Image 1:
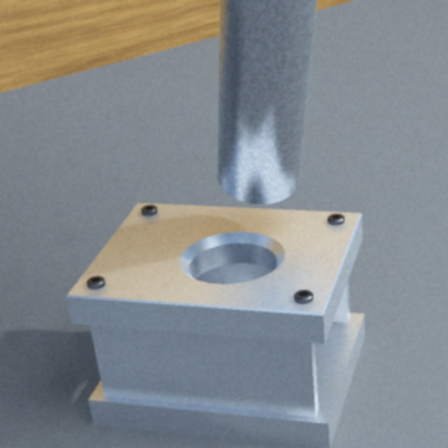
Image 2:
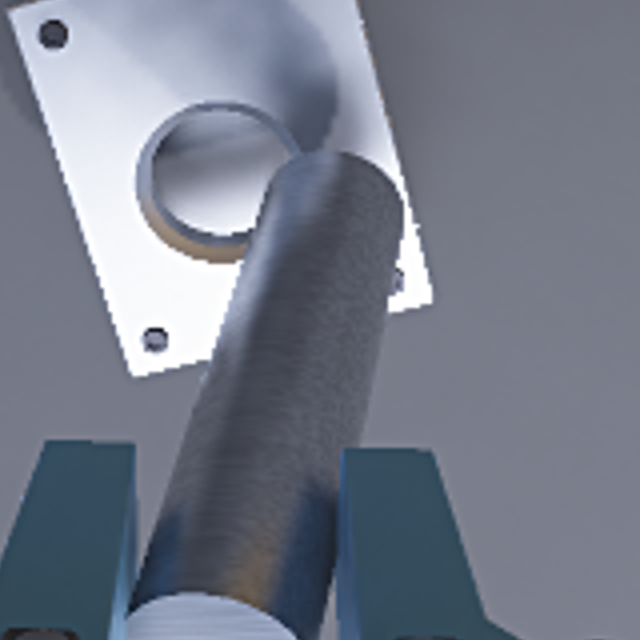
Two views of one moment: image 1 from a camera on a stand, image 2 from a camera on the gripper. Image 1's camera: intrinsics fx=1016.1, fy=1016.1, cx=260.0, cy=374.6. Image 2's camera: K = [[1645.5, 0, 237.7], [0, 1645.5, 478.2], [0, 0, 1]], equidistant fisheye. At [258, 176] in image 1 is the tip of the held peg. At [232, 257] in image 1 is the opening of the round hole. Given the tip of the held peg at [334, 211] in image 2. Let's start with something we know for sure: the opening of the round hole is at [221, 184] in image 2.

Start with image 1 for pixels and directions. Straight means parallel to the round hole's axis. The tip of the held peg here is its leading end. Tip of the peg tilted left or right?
Left
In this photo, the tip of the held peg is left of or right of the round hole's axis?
Right
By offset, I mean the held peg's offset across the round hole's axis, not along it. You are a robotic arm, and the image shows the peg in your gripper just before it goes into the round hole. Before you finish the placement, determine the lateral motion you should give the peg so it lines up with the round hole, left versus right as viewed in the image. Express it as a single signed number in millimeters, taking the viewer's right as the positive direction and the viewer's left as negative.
-8.1 mm
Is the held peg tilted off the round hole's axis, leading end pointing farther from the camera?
Yes
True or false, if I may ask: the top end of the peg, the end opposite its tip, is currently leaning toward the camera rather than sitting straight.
True
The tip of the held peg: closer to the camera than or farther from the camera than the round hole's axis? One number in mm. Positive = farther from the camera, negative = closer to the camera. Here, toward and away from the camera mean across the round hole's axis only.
13.6
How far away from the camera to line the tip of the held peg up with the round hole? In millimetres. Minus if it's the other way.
-13.6
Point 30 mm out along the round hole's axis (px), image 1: [219, 137]
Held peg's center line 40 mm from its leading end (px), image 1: [266, 29]
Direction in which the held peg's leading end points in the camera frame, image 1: [-0.04, 0.62, 0.79]
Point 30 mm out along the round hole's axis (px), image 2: [216, 259]
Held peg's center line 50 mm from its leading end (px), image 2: [270, 453]
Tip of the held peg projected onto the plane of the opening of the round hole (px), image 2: [330, 179]
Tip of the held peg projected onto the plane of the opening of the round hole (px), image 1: [263, 227]
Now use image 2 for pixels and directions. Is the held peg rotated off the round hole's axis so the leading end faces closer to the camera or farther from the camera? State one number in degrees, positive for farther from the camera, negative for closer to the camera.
-14
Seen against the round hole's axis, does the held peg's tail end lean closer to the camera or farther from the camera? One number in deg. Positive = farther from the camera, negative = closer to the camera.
14
